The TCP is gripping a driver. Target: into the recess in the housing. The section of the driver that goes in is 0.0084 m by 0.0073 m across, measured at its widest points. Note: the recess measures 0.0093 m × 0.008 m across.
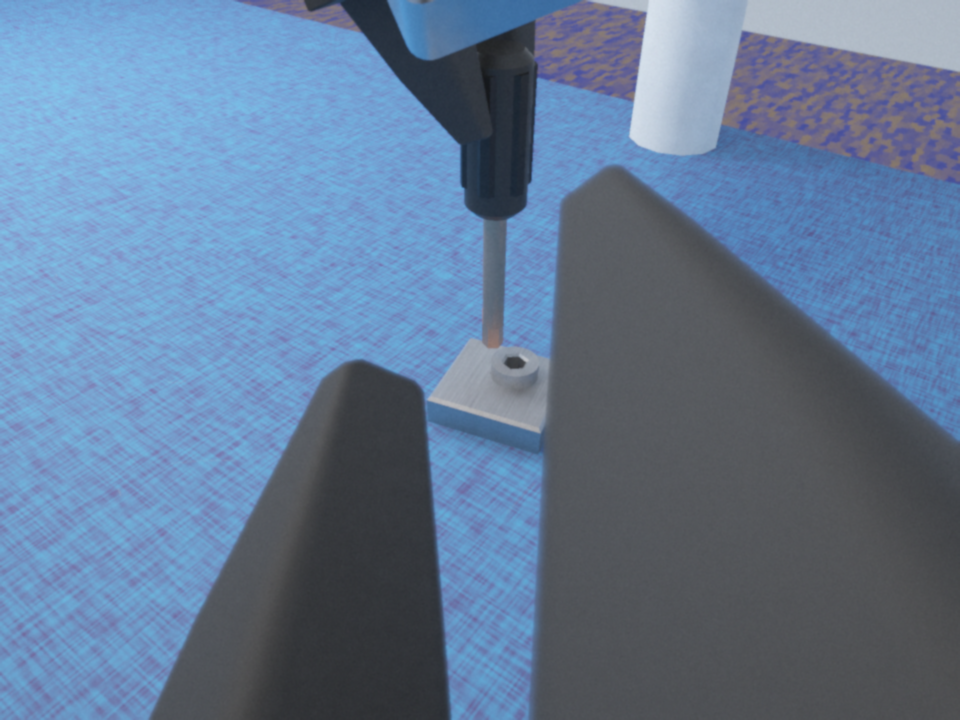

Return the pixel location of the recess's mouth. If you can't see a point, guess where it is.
(515, 361)
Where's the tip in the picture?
(492, 343)
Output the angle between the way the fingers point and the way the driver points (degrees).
24
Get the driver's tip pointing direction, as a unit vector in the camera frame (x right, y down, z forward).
[-0.01, 0.78, 0.63]
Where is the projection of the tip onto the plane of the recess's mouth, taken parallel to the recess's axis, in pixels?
(491, 355)
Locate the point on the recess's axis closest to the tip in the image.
(516, 349)
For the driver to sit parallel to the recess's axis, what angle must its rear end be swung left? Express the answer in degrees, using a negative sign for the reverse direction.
-1
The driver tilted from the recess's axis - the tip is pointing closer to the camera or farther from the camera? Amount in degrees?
1° farther
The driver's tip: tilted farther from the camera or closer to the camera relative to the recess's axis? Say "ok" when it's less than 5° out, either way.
ok
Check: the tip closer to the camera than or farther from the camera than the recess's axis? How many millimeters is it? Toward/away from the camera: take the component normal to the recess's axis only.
2.6 mm farther
